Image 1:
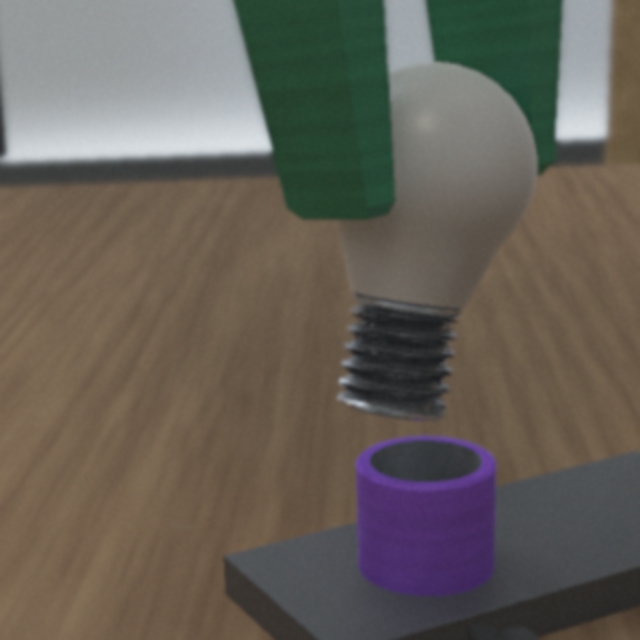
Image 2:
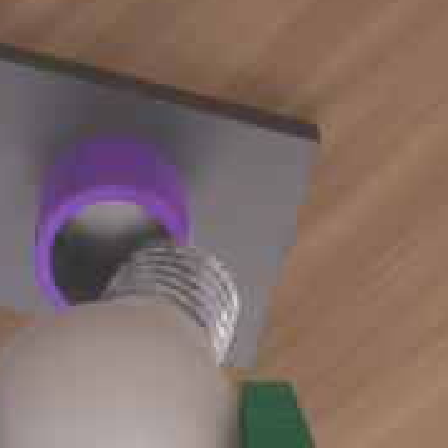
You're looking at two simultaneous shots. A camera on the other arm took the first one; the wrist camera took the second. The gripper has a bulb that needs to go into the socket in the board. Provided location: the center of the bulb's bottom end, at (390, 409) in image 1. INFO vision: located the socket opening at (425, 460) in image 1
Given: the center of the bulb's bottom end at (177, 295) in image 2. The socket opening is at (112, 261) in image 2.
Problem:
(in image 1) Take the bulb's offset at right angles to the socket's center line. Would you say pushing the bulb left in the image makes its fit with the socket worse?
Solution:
Yes
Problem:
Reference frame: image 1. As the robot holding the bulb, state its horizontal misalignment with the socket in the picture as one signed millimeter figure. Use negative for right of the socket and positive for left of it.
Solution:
+4 mm
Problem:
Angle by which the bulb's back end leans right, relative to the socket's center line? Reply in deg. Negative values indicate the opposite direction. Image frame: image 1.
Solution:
9
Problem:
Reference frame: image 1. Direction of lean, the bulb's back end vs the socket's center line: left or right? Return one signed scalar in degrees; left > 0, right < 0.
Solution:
-9
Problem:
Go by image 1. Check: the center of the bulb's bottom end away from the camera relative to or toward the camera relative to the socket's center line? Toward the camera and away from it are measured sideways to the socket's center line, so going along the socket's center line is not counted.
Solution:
Toward
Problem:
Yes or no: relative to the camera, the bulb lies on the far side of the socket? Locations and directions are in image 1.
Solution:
No
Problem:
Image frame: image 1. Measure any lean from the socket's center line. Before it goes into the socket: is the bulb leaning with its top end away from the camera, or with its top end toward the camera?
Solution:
away
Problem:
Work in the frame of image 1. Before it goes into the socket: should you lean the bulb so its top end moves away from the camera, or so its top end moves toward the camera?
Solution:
toward
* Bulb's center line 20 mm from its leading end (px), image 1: (415, 250)
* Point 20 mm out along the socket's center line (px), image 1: (425, 312)
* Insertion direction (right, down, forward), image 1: [0.06, 0.94, 0.33]
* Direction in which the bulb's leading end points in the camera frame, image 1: [-0.13, 0.98, 0.16]
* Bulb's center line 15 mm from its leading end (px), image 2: (143, 364)
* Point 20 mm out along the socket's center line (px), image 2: (114, 348)
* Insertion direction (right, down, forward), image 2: [0.03, -0.22, 0.98]
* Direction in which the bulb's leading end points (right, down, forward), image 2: [0.29, -0.22, 0.93]
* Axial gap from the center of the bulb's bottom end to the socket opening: 9 mm
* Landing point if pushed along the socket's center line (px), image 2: (173, 259)
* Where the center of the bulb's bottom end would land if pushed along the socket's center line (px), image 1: (390, 476)
